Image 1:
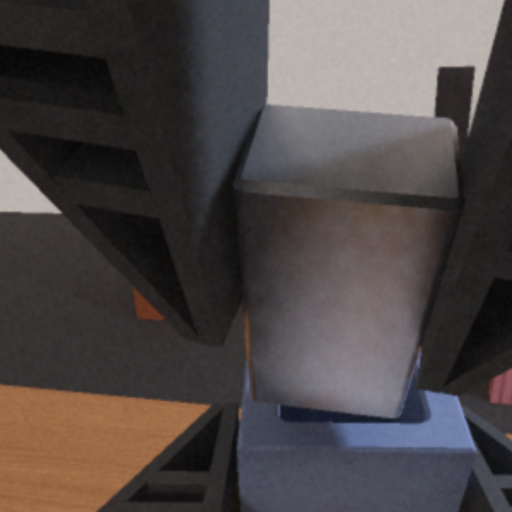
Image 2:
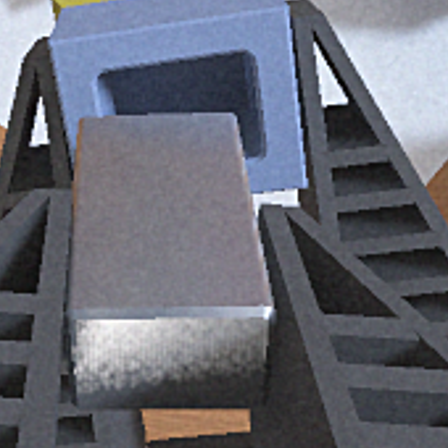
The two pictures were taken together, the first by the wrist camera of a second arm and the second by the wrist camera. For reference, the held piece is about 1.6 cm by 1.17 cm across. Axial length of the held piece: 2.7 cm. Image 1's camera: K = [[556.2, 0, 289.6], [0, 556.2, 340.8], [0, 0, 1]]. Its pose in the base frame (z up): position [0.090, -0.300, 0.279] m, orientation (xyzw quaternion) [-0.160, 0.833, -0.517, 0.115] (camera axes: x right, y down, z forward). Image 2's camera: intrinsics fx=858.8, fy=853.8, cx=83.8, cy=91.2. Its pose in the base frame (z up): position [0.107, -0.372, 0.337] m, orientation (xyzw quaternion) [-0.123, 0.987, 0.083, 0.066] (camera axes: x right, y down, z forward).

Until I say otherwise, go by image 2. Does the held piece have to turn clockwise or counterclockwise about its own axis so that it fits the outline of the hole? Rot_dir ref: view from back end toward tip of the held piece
counterclockwise
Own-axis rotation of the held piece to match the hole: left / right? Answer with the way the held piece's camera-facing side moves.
left
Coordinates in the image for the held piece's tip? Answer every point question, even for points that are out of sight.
(157, 157)
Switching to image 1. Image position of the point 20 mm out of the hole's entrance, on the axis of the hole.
(365, 230)
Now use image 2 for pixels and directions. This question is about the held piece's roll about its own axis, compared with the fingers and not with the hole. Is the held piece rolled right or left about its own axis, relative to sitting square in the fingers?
left
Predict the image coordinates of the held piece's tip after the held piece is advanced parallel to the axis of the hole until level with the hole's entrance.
(157, 141)
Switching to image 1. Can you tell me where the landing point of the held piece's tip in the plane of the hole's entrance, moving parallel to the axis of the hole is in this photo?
(326, 397)
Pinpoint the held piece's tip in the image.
(328, 368)
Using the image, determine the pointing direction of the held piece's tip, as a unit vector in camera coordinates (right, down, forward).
[-0.01, 0.64, 0.77]
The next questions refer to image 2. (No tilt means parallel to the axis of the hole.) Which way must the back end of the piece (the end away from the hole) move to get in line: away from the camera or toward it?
Toward it
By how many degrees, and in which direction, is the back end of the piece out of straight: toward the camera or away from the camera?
13°, away from the camera
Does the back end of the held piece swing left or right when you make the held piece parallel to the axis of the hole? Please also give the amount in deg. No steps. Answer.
1° left
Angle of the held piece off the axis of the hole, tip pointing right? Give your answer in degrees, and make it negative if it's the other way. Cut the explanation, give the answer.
-1
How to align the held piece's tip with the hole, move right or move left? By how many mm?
2.5 mm right
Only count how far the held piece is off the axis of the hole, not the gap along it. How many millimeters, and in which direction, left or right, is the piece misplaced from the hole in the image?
2.5 mm, left
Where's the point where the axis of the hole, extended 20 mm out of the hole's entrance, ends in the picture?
(186, 199)
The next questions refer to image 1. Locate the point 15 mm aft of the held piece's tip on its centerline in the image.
(339, 269)
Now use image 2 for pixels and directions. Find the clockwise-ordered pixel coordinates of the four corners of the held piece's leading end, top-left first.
(83, 118), (230, 113), (227, 194), (89, 198)
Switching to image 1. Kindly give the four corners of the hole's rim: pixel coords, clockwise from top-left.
(280, 350), (409, 351), (428, 420), (278, 418)
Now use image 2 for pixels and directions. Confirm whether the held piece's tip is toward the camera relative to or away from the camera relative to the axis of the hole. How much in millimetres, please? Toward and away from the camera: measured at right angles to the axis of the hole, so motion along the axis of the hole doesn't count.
2.8 mm away
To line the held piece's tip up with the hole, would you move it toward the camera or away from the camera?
toward
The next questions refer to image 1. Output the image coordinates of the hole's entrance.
(349, 382)
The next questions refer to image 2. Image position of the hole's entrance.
(179, 117)
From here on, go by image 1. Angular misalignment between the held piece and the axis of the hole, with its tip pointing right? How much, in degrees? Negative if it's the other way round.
-1
